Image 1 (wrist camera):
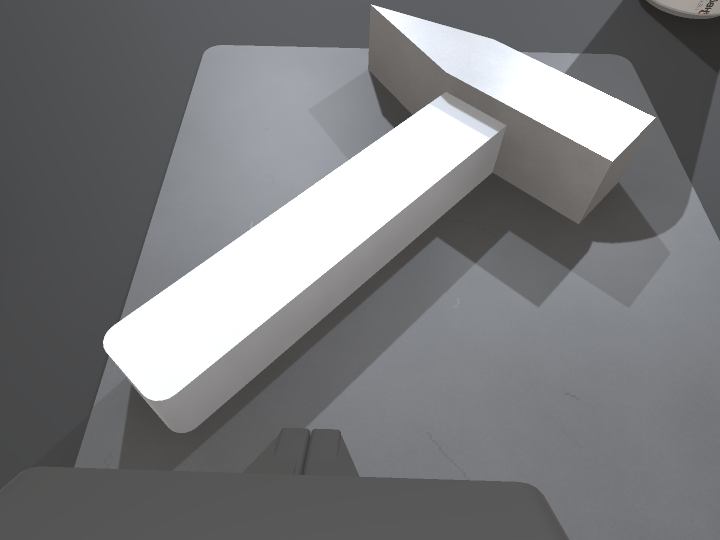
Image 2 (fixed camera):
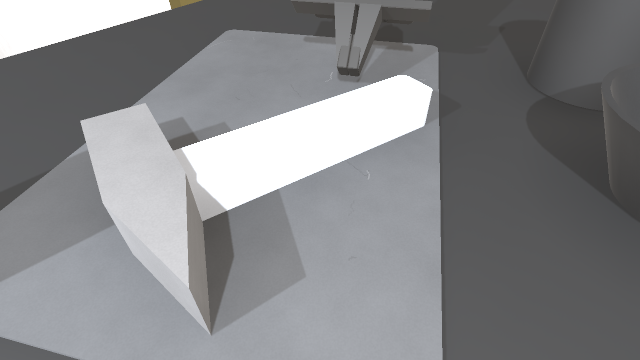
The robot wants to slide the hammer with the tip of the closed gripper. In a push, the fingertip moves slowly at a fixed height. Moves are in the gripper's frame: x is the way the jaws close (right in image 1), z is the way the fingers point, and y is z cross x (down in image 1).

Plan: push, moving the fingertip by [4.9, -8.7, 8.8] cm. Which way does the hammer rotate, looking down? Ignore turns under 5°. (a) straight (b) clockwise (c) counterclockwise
b
